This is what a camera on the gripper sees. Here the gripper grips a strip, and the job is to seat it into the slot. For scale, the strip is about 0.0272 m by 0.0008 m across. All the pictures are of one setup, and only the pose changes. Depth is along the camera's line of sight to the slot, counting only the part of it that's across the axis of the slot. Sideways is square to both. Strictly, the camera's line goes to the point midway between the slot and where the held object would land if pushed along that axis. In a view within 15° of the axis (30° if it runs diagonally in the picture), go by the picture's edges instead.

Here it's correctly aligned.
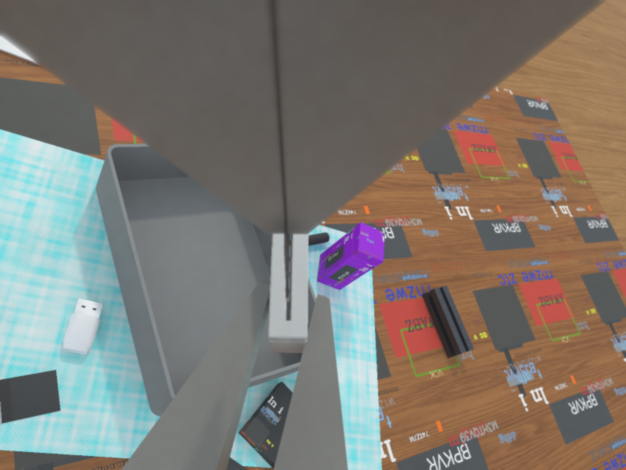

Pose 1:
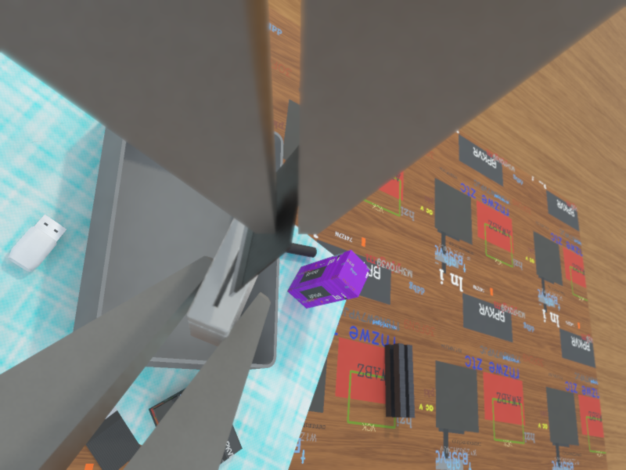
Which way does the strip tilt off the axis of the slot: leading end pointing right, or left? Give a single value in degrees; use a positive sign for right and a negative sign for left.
-16
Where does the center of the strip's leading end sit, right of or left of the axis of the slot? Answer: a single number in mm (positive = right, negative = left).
0.6
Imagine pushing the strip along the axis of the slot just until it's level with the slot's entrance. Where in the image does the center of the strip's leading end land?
(240, 251)
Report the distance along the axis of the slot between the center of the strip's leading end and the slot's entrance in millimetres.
2.8 mm

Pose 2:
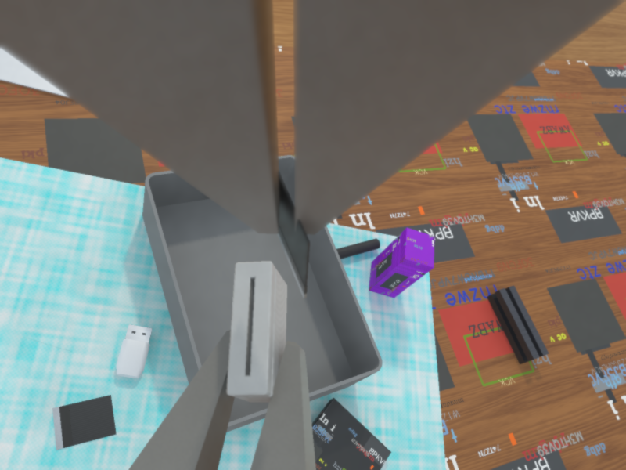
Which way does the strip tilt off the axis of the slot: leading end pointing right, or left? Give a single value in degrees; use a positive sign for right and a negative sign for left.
-11
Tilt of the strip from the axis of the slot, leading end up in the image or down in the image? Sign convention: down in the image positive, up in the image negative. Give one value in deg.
1
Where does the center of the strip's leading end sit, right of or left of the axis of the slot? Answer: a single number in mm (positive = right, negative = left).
12.6
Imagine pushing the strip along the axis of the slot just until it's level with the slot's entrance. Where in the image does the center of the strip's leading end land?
(295, 268)
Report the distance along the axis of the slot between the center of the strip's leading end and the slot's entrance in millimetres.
12.8 mm

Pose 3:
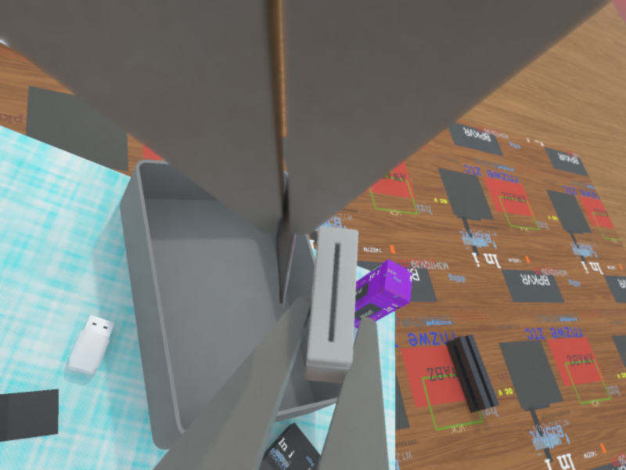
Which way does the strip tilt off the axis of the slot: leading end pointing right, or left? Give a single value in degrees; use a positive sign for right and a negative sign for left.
1
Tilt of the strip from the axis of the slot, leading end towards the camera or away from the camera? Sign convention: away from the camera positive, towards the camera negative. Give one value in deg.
-1
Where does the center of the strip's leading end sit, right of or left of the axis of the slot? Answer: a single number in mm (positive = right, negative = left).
-12.3
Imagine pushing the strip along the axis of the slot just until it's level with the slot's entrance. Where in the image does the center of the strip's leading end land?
(290, 264)
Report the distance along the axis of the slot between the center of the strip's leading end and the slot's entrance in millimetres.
2.1 mm

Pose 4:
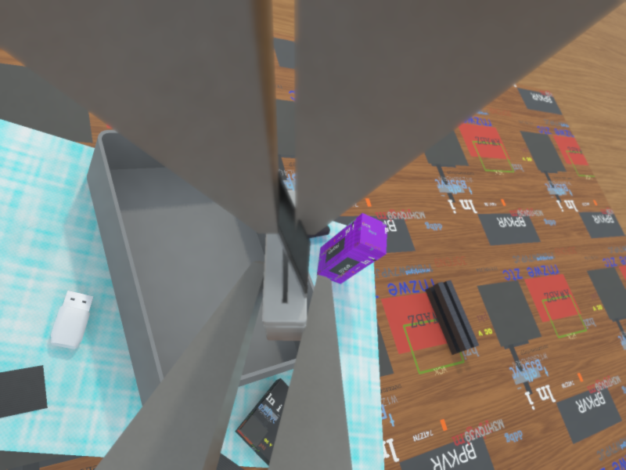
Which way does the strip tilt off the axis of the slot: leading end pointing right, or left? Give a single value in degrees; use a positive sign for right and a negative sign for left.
0
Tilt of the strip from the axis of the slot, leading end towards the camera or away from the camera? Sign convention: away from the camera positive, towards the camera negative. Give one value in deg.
0
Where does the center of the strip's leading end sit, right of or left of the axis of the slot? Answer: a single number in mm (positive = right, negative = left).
0.0
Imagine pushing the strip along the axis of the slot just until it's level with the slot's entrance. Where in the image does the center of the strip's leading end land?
(286, 252)
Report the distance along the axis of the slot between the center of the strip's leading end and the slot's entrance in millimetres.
0.1 mm

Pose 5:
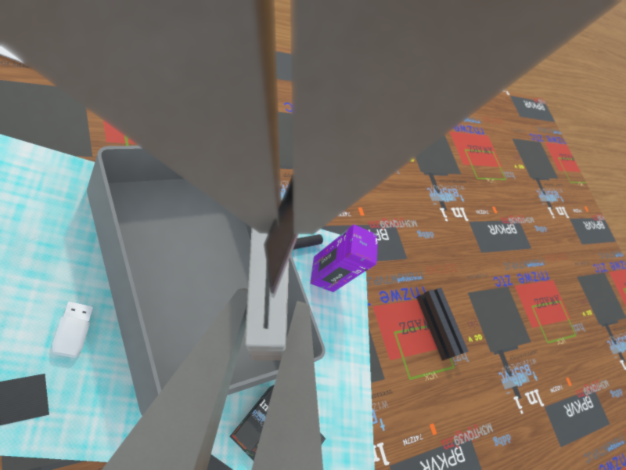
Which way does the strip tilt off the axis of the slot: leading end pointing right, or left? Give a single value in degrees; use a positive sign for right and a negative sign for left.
0
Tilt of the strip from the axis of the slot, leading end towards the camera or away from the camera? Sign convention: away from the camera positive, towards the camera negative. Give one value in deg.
1
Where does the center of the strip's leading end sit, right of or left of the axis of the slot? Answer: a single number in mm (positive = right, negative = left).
7.2
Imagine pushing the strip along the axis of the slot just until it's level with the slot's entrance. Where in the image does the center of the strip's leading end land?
(291, 272)
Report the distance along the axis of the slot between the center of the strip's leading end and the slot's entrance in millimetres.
16.9 mm

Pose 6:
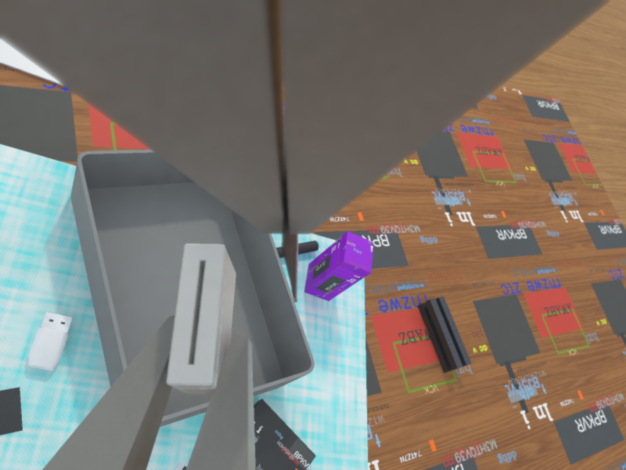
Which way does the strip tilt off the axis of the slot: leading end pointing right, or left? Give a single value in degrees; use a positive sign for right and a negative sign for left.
2
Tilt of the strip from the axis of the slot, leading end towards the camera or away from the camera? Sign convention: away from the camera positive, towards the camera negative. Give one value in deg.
-1
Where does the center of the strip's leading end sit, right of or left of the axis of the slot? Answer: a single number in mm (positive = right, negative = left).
29.5
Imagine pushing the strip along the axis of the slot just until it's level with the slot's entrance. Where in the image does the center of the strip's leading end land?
(297, 256)
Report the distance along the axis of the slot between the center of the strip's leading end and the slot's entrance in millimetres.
3.2 mm
